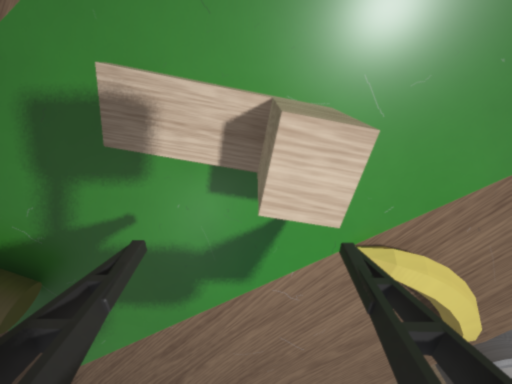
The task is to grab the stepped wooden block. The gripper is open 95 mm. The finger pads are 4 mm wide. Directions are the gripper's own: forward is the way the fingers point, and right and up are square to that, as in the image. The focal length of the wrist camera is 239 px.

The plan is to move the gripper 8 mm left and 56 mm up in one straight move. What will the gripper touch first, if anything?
The stepped wooden block

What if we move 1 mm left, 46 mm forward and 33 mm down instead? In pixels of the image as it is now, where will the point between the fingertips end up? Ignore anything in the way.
(244, 240)

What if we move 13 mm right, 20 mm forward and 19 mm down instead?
(266, 249)

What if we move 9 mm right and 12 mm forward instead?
(261, 231)

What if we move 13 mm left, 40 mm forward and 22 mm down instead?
(226, 232)

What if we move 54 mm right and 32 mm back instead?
(384, 303)

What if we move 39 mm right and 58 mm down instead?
(308, 323)

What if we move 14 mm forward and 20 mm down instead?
(244, 258)

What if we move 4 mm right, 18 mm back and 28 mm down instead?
(251, 316)
